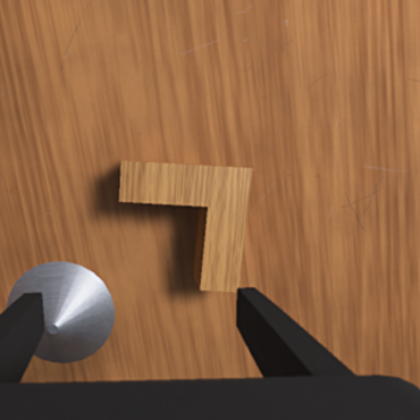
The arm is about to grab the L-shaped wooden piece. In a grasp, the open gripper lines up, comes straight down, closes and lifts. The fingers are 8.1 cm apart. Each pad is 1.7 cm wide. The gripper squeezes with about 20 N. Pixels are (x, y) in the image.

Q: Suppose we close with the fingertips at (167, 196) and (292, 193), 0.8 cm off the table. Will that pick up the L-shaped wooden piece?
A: No
